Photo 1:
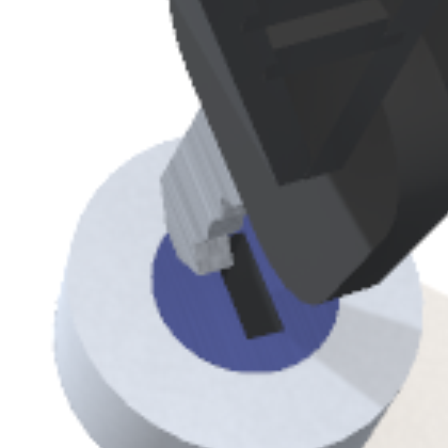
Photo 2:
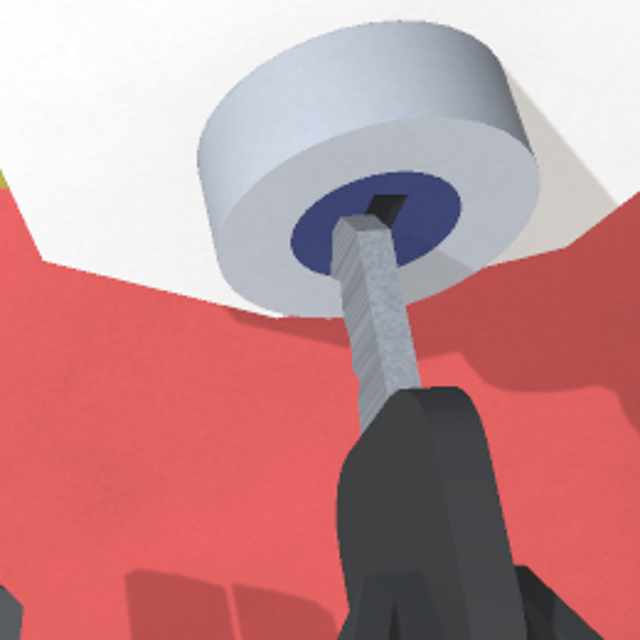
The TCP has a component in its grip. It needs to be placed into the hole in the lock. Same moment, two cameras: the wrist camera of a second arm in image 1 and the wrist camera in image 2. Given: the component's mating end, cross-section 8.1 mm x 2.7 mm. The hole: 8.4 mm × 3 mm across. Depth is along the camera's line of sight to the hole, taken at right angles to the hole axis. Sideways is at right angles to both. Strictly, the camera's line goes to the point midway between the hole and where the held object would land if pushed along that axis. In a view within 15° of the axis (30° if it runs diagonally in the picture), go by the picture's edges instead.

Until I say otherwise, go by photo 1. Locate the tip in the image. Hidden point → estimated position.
[188, 237]

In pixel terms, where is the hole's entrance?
[245, 285]

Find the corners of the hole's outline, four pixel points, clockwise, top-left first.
[207, 240], [243, 231], [285, 330], [247, 340]

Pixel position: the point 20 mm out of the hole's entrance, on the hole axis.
[301, 149]

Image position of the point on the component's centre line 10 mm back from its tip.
[219, 190]

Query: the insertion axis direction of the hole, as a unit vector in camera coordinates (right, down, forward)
[-0.08, 0.55, 0.83]

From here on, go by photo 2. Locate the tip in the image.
[352, 223]

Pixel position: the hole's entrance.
[375, 226]

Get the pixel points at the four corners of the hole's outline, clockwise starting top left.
[373, 194], [408, 193], [376, 256], [343, 257]

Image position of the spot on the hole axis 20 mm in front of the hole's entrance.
[430, 425]

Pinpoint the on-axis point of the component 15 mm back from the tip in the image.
[384, 389]

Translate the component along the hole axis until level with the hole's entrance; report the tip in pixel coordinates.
[346, 199]

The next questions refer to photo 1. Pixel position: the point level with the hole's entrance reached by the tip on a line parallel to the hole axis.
[183, 253]

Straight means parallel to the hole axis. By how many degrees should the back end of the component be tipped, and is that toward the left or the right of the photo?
6°, toward the left.

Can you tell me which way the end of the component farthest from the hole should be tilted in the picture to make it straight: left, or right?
Left

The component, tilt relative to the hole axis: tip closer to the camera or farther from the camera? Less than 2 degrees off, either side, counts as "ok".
farther

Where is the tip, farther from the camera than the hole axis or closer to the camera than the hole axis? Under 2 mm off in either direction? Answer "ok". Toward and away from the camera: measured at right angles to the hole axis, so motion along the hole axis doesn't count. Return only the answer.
ok

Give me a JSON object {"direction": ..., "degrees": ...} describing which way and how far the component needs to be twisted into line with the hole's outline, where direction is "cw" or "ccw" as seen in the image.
{"direction": "cw", "degrees": 3}

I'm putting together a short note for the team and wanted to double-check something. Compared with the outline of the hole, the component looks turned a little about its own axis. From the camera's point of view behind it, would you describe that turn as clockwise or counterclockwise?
Counterclockwise

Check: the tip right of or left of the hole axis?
left

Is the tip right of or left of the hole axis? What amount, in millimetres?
5.1 mm left
